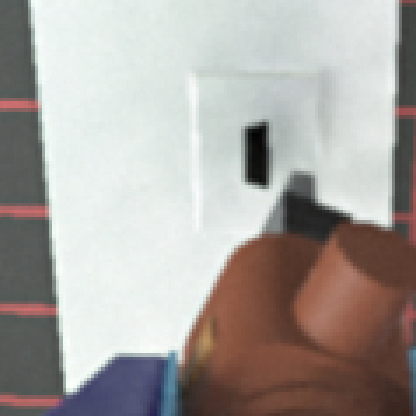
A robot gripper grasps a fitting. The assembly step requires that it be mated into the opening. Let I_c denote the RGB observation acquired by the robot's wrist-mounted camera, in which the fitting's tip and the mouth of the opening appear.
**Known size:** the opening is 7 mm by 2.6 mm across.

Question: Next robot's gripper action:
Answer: Swing the fitting's rear end 11° closer to the camera, pivoting on its tip. Roll it 24° counterclockwise, as seen from its rear end. Shift the fitting 3.4 mm left and 1.9 mm closer to the camera. Then guide it straight in.
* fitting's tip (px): (291, 187)
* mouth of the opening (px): (256, 155)
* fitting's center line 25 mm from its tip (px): (291, 371)
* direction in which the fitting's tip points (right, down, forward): [0.00, -0.62, 0.78]
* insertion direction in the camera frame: [0.00, -0.46, 0.89]
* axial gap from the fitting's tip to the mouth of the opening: 2.8 mm
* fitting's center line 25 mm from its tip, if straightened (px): (291, 320)
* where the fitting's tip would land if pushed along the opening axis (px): (291, 175)
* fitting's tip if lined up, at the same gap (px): (255, 167)
